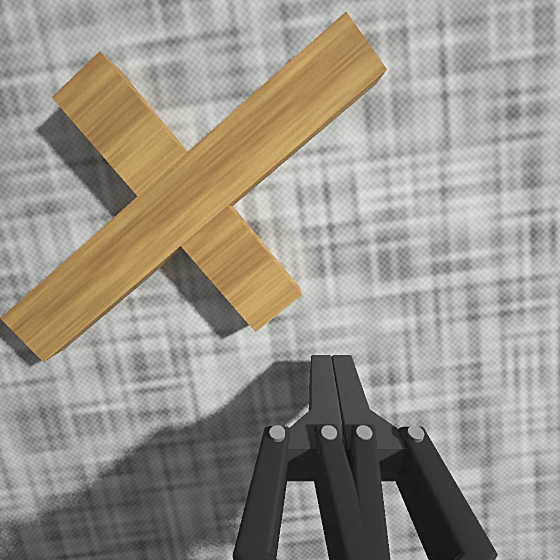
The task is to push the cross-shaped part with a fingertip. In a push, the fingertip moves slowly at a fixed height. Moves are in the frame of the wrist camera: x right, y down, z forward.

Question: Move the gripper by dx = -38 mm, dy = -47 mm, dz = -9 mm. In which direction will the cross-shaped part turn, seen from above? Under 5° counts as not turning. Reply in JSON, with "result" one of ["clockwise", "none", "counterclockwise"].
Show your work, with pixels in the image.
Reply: The push goes from (329, 371) to (228, 247).
In the image, it goes mostly up.
The center of mass is at (187, 201).
The push's line passes through the center of mass.
Pushing up, through the center of mass, slides it with almost no turn.
Answer: {"result": "none"}

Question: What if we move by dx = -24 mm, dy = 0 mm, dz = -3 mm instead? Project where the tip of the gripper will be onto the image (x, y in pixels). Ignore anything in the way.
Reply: (268, 374)
